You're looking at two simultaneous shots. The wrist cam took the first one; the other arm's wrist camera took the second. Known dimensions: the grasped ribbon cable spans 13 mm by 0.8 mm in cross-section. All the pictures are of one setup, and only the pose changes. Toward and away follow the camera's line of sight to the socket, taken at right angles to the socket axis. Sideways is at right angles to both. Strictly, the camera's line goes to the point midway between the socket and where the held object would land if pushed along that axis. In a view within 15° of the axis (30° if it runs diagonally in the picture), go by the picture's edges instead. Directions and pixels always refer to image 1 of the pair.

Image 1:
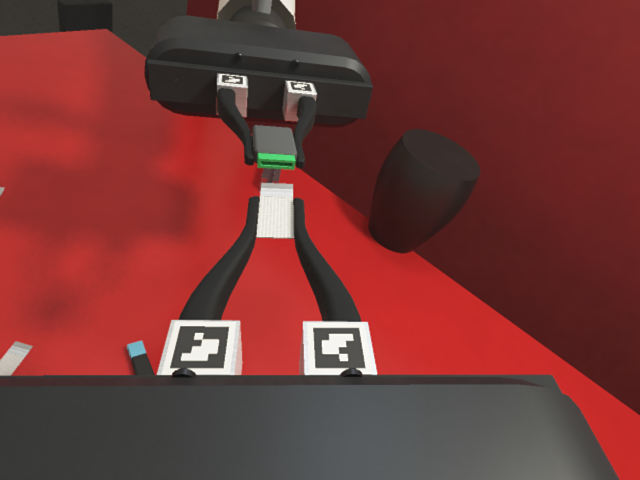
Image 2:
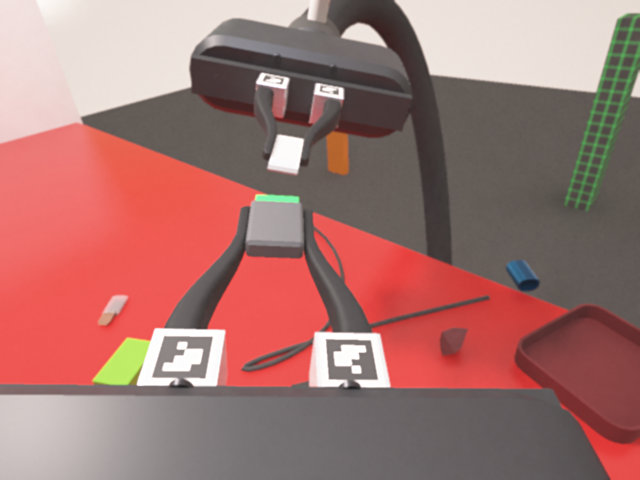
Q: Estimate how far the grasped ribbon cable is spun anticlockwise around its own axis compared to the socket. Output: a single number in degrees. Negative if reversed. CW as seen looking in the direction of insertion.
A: 4
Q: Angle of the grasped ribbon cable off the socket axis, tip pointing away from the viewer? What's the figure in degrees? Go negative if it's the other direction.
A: 1
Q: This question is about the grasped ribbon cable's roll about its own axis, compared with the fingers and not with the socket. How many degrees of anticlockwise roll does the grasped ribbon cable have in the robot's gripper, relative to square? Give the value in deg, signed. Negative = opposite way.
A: 0
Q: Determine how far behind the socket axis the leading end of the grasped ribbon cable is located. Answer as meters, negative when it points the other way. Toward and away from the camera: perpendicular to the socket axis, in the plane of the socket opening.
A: -0.0023
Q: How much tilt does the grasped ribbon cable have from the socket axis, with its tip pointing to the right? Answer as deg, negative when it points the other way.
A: 5
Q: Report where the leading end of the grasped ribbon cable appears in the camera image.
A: x=277, y=184

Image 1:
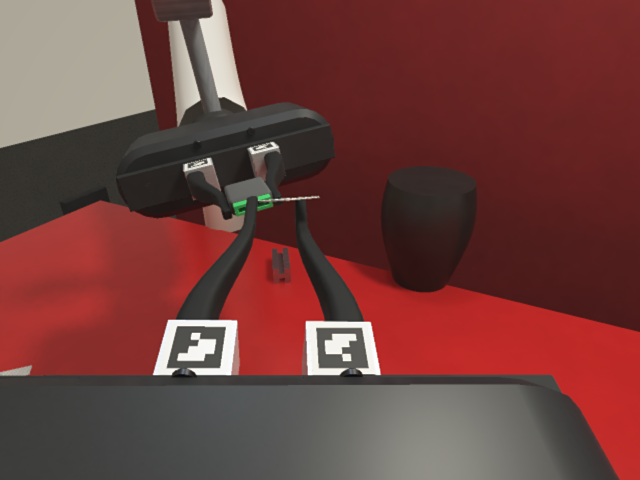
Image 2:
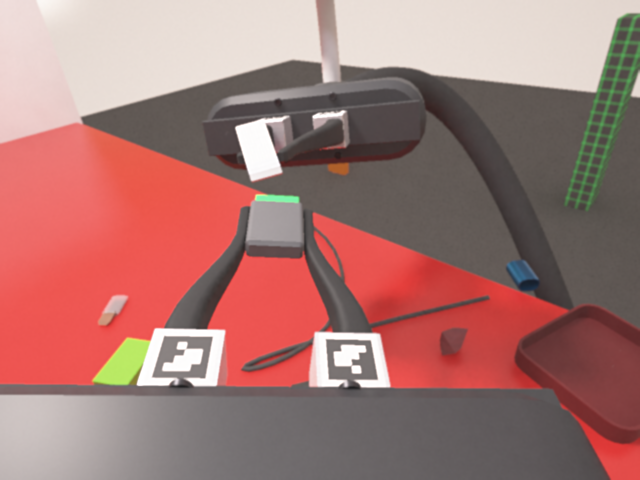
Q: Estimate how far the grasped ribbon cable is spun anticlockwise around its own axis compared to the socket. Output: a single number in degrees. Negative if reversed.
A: -13
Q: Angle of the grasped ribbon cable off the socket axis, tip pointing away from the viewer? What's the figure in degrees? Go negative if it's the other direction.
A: 11
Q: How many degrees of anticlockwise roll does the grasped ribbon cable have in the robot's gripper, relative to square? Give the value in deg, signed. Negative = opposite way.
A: 8
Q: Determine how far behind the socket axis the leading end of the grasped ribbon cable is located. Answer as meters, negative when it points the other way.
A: -0.0034
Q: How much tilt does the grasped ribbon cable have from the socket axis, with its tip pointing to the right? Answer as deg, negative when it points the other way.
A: -19
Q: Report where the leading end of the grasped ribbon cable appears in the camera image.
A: x=265, y=201
